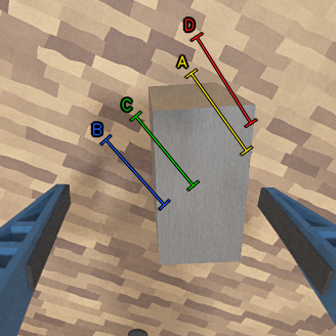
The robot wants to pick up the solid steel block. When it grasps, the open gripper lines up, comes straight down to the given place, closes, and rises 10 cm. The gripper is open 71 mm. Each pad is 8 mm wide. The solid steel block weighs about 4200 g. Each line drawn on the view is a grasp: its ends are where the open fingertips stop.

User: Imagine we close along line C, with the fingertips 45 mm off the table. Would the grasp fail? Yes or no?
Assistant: Yes
